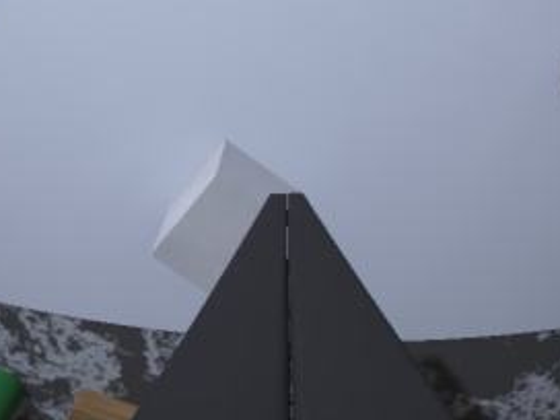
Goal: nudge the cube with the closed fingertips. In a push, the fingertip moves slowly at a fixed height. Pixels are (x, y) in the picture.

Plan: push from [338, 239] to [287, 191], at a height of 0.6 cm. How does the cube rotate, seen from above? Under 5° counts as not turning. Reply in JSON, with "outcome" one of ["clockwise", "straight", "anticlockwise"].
{"outcome": "anticlockwise"}
